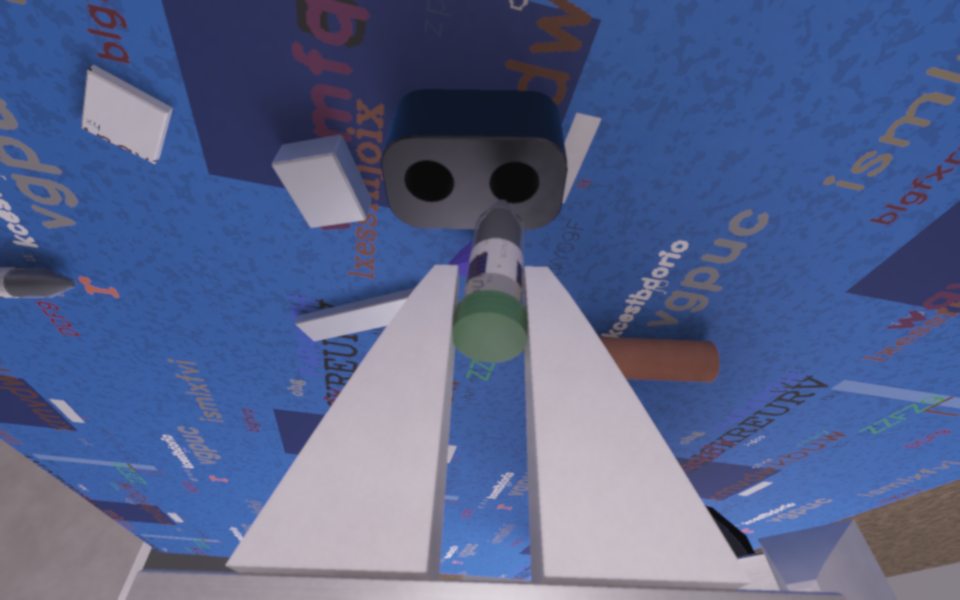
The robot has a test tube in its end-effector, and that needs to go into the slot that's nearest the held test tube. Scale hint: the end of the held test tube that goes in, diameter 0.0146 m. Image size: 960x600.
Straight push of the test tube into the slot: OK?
Not yet. Swing the test tube's tail end 3° to the right and 6° further from the camera, pivoting on its tip. Move the test tube 4.0 mm to the right and 2.9 mm nearer to the camera. Then guide it straight in.
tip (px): (502, 204)
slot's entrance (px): (514, 183)
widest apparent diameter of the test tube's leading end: 11 px
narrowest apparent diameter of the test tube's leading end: 10 px
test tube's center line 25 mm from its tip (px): (497, 253)
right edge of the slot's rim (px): (539, 182)
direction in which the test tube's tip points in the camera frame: [0.09, -0.69, 0.71]

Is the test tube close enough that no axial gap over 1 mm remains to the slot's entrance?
no
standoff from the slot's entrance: 7.0 mm
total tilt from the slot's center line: 6°
